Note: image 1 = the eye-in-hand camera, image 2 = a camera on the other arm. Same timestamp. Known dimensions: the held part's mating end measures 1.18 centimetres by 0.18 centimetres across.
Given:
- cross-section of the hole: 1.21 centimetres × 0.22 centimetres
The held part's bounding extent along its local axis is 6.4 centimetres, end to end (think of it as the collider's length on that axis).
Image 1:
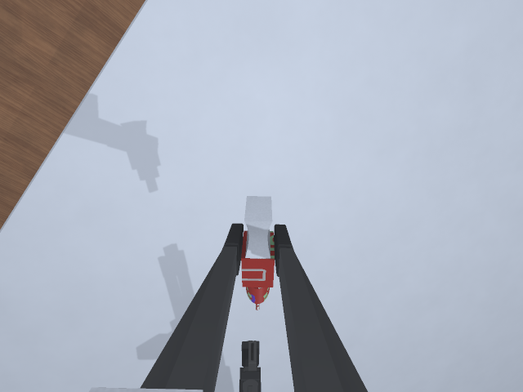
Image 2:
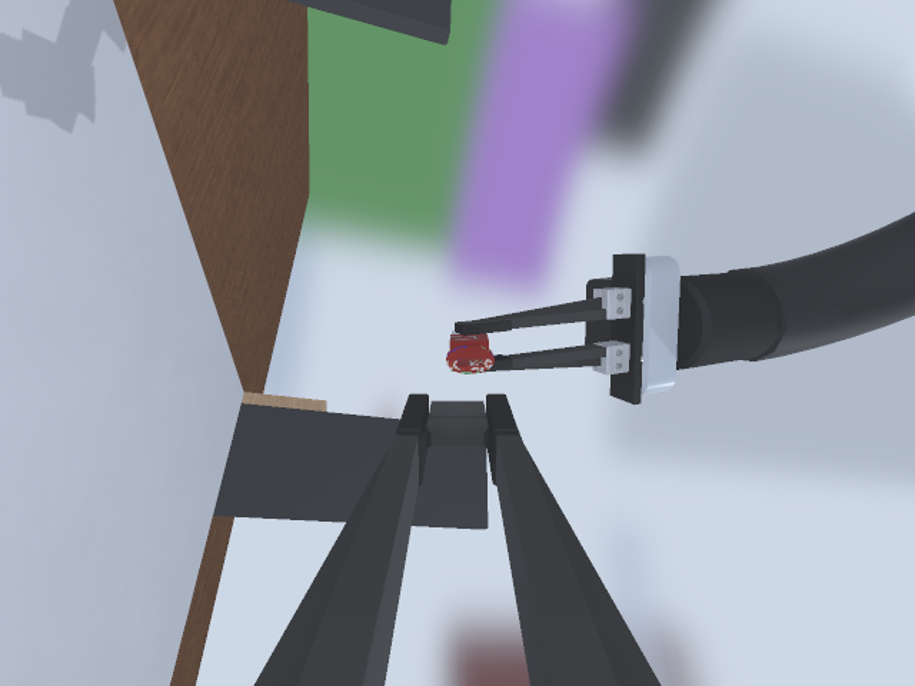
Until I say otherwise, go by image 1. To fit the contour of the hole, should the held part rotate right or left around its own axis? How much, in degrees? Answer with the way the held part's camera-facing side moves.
right, 2°
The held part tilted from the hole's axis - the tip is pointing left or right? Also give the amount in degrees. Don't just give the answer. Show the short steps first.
Tip at x=257, y=301
50 mm back along its center line: x=258, y=233
If it were straight, that would be at x=259, y=232
The difference has a component of 1.3 px left
At about 2.18 px/mm, that's 1.3 / 2.18 = 0.6 mm
Its back end leans asin(0.6 / 50) = 1° that way, so its tip points right
Final answer: right, 1°
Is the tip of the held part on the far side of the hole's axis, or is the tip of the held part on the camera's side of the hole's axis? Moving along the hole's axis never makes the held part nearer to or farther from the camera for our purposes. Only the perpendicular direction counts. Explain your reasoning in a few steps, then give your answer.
Image 1: tip at x=257, y=301, hole at x=252, y=351
Image 2: tip at x=470, y=368, hole at x=457, y=409
Let g be the gap along the axis, d the offset away from image 1's camera, and s the offset to the right in image 1
s ≈ 2.6 mm
In image 1 it looks 24.3 mm out along the axis: 0.46 g + 0.89 d - 0.01 s = 24.3
In image 2 it looks 5.7 mm across the axis (right is positive): -1.0 d + 0.03 s = 5.7
Solving: g = 63.8 mm, d = -5.6 mm
Final answer: camera's side
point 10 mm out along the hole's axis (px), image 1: x=252, y=343
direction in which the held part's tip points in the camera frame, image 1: [-0.01, 0.84, 0.54]
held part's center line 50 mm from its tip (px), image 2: x=468, y=345
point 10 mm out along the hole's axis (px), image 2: x=457, y=399
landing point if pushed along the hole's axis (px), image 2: x=476, y=417
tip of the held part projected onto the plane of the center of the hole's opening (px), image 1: x=256, y=359
